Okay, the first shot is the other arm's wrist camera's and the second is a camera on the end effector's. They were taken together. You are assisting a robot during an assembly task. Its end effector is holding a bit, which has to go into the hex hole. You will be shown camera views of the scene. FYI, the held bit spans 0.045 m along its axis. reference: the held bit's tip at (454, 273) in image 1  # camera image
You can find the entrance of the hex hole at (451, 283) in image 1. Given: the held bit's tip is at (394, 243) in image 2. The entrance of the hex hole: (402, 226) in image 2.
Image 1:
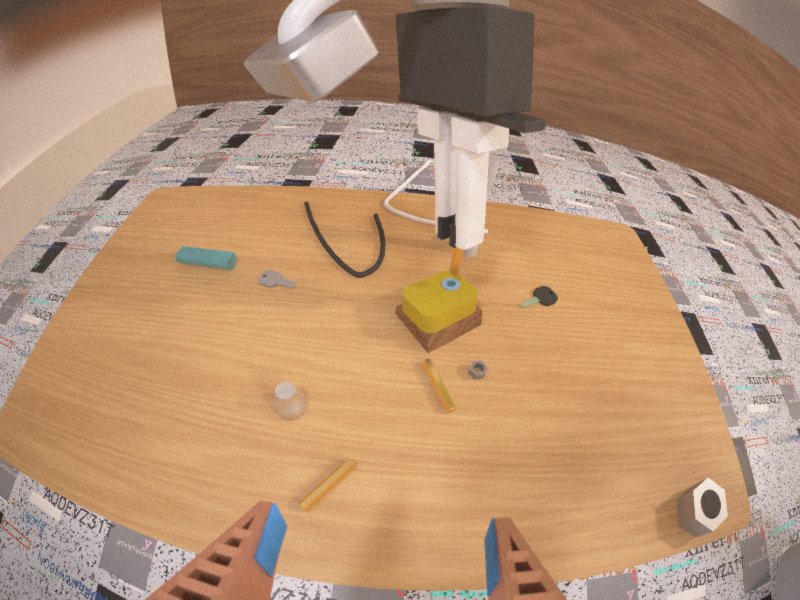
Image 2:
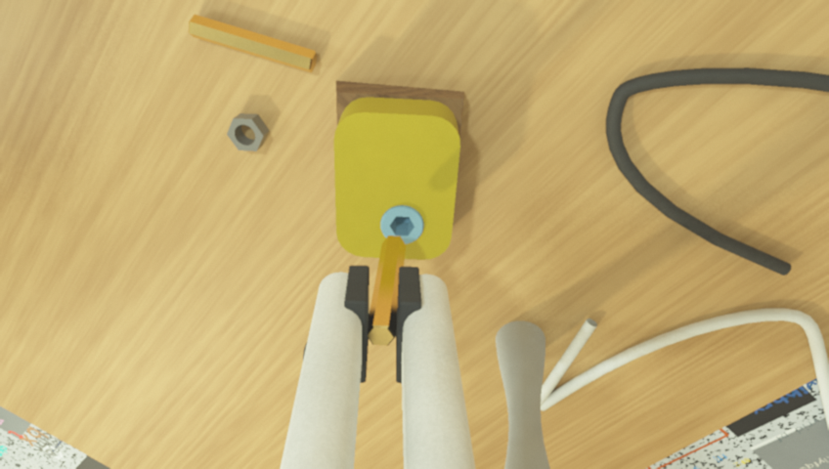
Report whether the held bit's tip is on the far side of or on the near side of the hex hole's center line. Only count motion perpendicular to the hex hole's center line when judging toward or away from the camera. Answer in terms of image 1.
near side

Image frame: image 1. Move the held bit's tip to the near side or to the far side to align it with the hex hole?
far side

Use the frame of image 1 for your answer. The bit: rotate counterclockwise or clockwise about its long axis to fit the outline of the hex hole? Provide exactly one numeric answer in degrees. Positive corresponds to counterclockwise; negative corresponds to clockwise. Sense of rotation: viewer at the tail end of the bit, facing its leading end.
0

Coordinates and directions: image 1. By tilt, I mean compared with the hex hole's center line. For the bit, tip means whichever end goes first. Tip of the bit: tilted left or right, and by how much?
Left by 3°
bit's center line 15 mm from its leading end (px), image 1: (456, 257)
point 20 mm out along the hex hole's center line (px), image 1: (453, 263)
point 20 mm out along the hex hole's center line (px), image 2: (400, 256)
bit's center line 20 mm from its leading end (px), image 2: (388, 279)
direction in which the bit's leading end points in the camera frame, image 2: [0.05, -0.53, 0.85]
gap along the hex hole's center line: 12.1 mm
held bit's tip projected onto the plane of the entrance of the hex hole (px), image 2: (395, 226)
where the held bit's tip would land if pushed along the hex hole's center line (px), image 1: (452, 284)
